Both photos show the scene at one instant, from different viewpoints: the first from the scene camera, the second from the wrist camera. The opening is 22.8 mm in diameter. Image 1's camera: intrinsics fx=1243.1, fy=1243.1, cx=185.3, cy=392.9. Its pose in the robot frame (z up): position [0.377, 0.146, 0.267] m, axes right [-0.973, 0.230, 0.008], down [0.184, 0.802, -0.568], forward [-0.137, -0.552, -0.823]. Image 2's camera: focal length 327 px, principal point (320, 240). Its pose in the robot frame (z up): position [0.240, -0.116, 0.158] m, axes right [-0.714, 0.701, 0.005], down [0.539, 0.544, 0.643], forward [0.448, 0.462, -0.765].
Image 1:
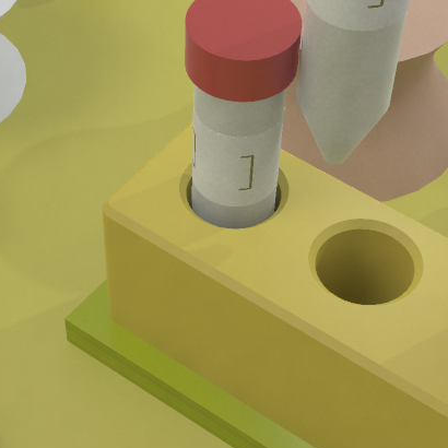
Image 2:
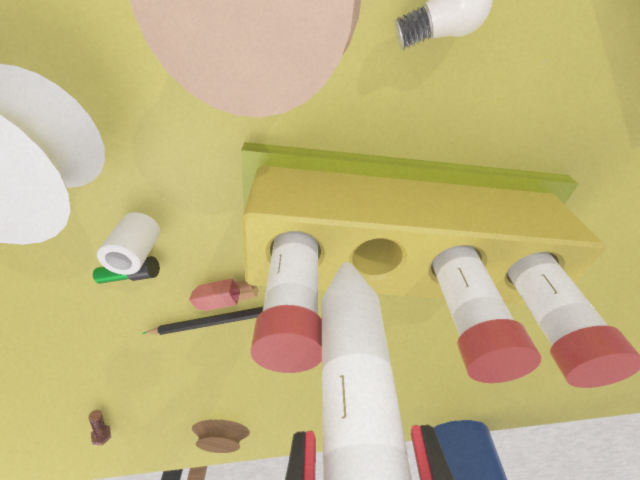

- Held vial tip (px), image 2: (346, 267)
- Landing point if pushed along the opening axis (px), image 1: (327, 204)
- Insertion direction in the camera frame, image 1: [-0.01, 0.57, 0.82]
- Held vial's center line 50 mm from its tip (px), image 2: (358, 395)
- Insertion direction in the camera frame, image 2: [0.00, -0.64, 0.77]
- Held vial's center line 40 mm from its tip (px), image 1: (355, 11)

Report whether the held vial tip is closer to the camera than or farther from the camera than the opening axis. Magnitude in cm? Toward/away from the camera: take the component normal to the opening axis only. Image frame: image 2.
Closer, 1.39 cm

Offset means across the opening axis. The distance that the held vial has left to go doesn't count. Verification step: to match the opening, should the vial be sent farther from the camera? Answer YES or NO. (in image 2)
YES
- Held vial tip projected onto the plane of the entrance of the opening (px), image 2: (344, 241)
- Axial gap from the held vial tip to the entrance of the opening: 1.54 cm
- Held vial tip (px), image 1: (334, 157)
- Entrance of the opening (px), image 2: (377, 260)

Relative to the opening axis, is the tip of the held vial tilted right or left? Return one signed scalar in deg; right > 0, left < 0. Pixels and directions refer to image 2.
0
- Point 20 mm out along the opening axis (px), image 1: (377, 200)
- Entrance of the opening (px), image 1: (365, 261)
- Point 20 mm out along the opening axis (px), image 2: (384, 294)

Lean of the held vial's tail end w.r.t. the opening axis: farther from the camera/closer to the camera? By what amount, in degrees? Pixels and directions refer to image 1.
0°
